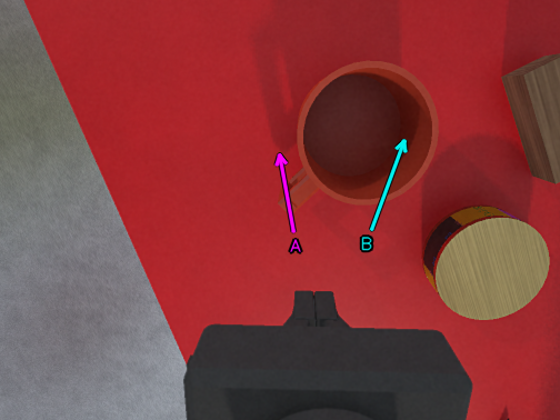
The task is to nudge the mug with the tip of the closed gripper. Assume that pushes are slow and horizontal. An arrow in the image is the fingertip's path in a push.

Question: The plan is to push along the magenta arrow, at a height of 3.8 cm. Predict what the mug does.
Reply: It slides, and turns clockwise by about 30° (seen from above).
